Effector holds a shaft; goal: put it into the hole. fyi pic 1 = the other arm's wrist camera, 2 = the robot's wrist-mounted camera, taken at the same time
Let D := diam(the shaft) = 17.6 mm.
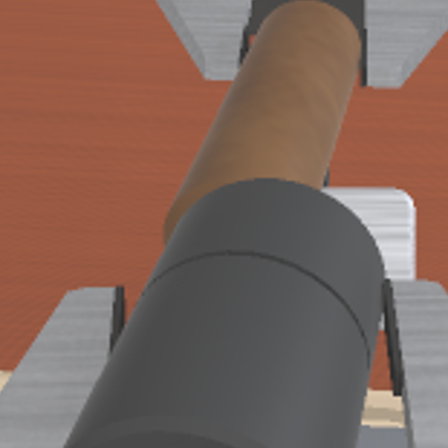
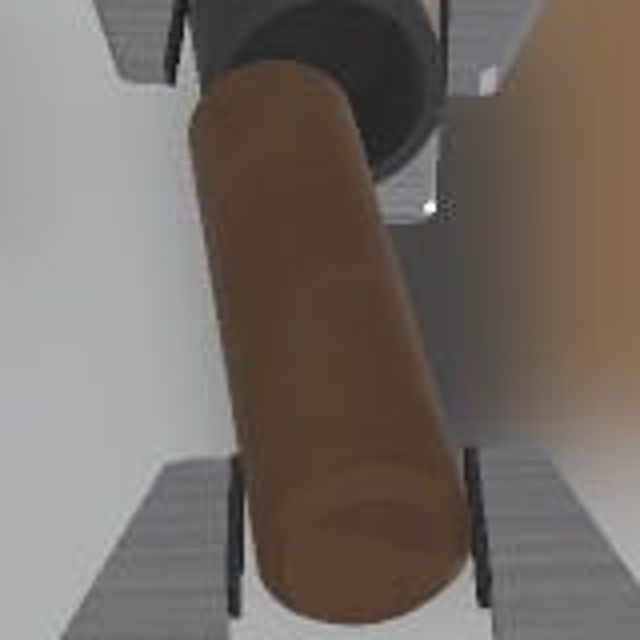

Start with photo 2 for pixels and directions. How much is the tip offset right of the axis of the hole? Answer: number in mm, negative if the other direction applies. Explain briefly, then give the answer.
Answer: Tip at [269, 123], hole at [325, 93]
Gap along the axis ≈ 5.4 mm
Pushed straight in, it lands at [263, 99]
Its miss has a component of 61.7 px left
Scale that way ≈ 9.25 px/mm
Offset = 61.7 / 9.25 = 6.7 mm
Answer: -6.7

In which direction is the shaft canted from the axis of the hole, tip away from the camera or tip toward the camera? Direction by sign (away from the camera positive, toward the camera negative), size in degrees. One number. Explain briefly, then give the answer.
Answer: If it were straight, the shaft would be seen about 30° from end-on
It's seen about 32° from end-on
Its tail end leans 32 - 30 = 2° away from the camera, so its tip points toward the camera
Answer: -2
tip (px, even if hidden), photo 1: [228, 250]
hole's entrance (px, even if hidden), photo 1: [274, 278]
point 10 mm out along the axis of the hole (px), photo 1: [288, 239]
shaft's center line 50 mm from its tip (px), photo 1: [294, 84]
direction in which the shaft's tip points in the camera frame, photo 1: [-0.18, 0.49, -0.85]
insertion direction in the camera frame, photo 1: [-0.18, 0.45, -0.88]
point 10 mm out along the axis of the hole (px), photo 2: [338, 138]
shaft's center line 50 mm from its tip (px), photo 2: [340, 433]
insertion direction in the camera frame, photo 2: [-0.15, -0.57, 0.81]
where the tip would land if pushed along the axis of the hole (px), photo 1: [219, 272]
